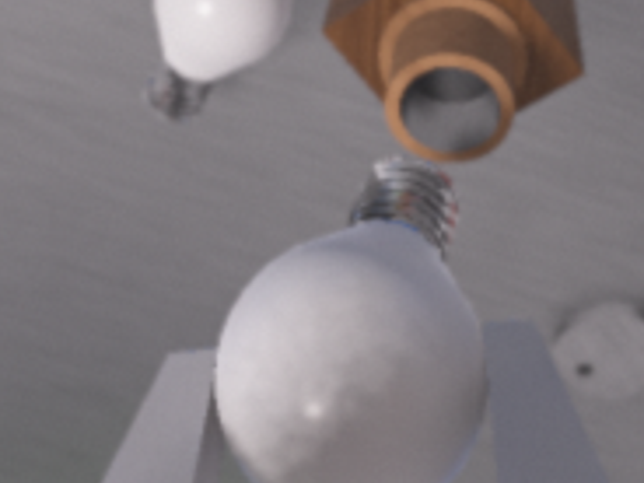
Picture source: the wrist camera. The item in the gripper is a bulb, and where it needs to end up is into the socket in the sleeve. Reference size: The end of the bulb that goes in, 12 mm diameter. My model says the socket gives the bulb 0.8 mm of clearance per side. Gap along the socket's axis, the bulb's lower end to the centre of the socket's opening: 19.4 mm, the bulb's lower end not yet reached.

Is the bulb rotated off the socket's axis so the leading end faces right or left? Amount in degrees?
8 degrees right
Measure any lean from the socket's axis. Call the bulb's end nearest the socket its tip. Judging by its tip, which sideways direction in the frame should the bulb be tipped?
Left
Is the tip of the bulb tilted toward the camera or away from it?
toward
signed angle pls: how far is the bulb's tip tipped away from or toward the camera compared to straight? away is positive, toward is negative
-2°
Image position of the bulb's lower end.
(412, 195)
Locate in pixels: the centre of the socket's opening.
(449, 110)
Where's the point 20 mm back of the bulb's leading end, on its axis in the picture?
(370, 319)
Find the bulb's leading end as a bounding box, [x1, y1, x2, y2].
[364, 155, 460, 234]
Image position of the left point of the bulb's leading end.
(364, 186)
